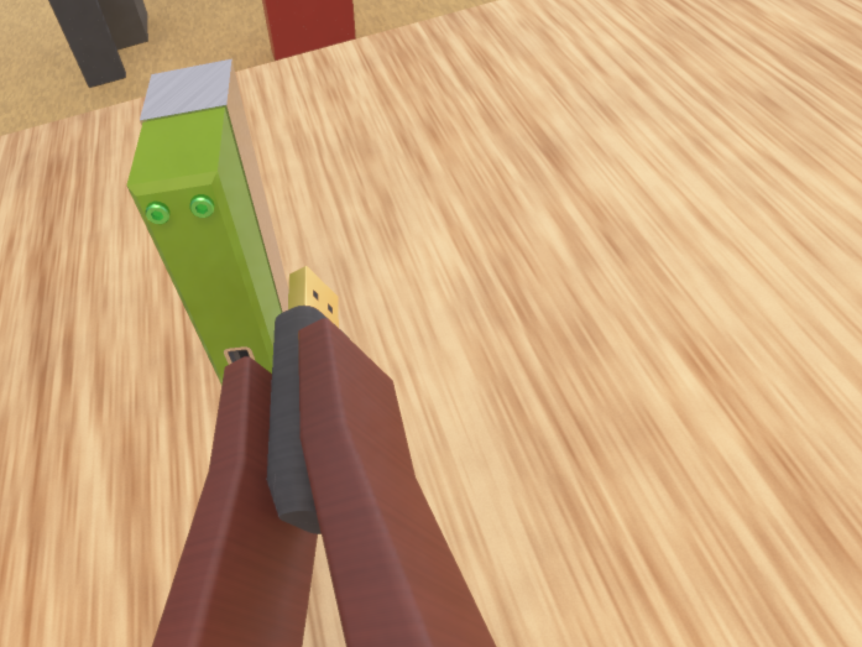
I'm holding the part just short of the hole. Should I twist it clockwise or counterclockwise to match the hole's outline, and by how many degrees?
Clockwise, 27 degrees.
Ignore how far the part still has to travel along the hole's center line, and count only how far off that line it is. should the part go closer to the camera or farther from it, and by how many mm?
farther from the camera, 33.9 mm
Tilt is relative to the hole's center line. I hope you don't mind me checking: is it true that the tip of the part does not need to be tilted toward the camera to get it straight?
Yes
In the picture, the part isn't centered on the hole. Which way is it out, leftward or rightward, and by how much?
Rightward, 16.4 mm
